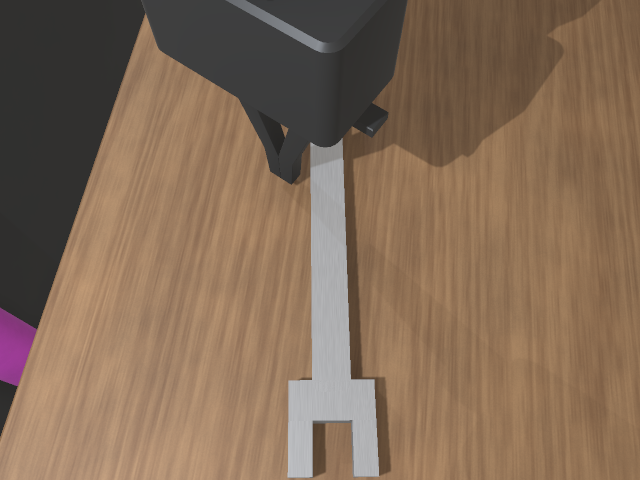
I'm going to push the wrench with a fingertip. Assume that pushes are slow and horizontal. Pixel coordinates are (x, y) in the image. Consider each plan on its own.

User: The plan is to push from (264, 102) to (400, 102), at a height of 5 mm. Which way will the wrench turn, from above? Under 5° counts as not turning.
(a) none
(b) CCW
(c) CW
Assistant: c

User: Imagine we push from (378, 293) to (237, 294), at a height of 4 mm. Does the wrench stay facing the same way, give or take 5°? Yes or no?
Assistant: No

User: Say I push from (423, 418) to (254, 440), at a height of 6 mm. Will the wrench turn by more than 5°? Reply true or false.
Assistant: true

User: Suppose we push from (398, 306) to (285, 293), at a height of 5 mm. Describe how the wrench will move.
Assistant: It slides, and turns clockwise by about 20° (seen from above).

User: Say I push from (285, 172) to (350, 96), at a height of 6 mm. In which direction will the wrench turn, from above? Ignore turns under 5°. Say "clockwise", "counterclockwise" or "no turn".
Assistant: clockwise

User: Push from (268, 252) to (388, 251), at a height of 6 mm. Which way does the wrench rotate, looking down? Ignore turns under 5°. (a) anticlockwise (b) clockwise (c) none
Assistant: b
